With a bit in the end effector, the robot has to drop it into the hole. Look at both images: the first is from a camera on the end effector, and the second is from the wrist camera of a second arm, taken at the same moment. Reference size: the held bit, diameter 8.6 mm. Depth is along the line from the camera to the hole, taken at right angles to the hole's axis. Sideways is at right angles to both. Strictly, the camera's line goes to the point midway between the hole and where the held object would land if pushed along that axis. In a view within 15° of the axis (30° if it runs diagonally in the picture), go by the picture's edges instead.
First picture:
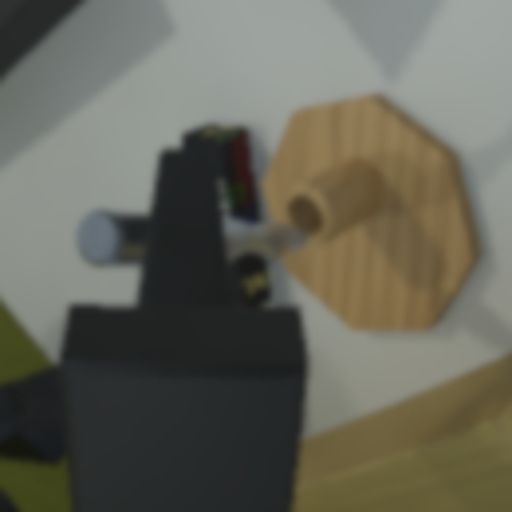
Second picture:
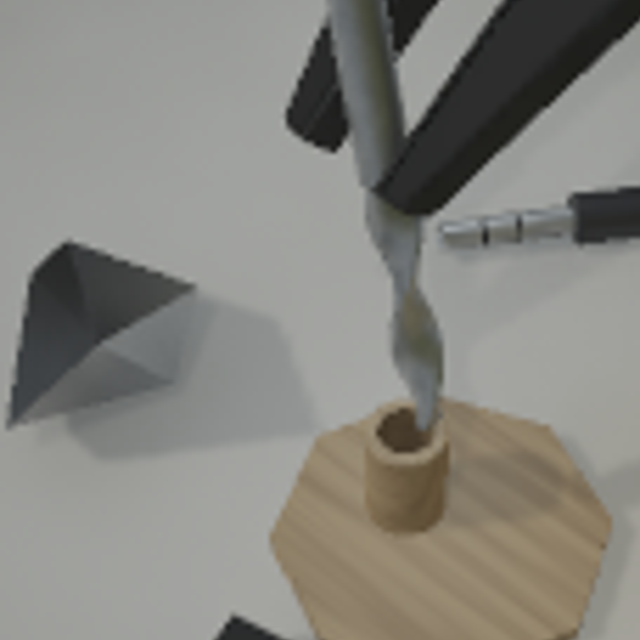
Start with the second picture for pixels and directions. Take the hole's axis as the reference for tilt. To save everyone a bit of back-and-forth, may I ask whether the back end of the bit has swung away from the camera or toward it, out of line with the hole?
Away

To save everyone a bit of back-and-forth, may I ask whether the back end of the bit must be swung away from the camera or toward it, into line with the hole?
Toward

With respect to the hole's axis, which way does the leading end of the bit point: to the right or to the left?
Right

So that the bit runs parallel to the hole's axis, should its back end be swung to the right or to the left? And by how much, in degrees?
Right, 10°
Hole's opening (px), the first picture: [305, 216]
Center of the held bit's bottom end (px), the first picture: [290, 243]
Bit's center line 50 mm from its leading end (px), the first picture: [171, 240]
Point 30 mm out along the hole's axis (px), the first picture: [204, 264]
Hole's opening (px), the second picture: [406, 431]
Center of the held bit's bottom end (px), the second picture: [428, 418]
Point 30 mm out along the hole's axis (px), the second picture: [406, 305]
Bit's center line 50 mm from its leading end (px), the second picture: [376, 116]
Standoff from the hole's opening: 6 mm
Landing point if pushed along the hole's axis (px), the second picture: [428, 440]
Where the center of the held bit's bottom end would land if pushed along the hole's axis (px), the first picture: [307, 234]

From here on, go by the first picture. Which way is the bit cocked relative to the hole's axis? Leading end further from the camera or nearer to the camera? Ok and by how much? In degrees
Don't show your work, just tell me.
Further, 26°

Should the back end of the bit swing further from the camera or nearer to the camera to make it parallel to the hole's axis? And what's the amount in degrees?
Further, 26°

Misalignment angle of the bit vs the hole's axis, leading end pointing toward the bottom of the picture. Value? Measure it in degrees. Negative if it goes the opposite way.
11

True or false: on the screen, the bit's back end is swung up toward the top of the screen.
True
